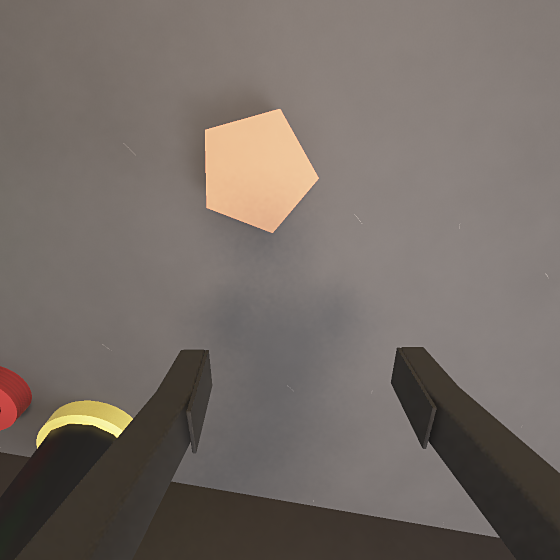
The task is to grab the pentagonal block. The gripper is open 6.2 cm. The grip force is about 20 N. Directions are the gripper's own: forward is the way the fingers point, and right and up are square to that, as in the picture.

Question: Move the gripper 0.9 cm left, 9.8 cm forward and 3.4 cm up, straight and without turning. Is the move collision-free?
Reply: Yes
